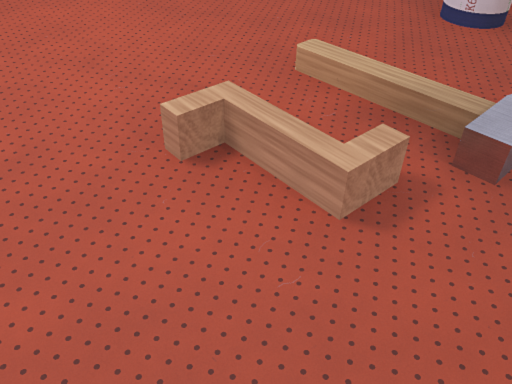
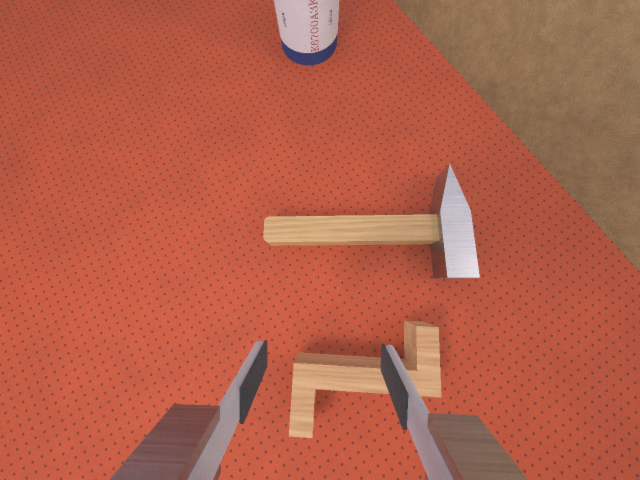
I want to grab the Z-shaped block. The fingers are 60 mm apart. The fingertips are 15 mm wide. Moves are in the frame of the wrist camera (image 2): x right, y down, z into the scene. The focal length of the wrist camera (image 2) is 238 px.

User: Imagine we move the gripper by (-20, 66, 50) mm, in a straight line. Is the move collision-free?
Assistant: Yes.

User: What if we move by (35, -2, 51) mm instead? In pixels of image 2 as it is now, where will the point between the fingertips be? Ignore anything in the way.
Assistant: (370, 318)

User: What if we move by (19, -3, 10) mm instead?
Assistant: (356, 342)

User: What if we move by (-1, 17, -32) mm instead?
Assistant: (323, 438)

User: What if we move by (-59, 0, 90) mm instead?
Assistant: (257, 307)

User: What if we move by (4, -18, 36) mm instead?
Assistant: (328, 302)

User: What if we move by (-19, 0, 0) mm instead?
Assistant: (288, 354)

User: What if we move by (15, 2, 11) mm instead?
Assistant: (350, 349)
